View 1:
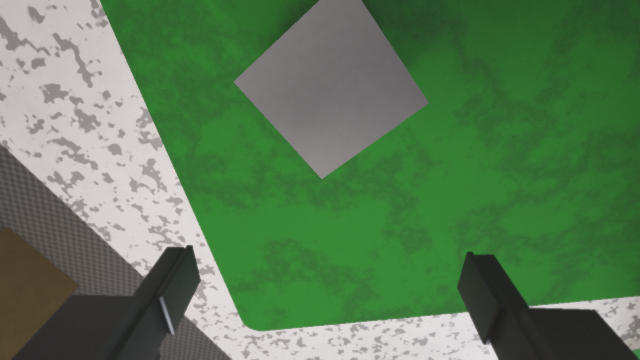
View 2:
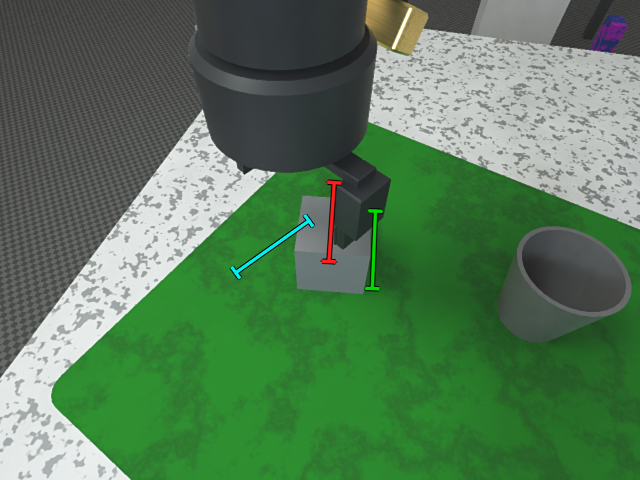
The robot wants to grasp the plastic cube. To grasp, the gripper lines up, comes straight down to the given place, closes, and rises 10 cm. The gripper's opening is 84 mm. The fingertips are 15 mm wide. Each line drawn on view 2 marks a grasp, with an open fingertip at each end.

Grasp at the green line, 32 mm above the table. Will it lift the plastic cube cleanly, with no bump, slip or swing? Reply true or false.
true
